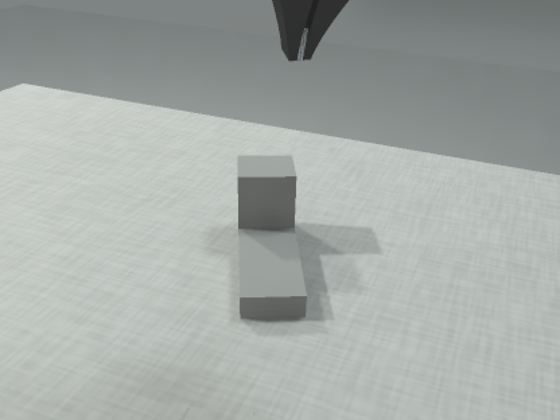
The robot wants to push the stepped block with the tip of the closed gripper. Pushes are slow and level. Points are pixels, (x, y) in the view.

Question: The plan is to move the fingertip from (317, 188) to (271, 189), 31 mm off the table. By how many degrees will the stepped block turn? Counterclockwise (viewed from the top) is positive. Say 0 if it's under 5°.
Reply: 20

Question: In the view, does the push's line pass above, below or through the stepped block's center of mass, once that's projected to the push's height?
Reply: Above it

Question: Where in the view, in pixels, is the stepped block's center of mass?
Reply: (267, 225)

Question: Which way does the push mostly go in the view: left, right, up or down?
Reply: left
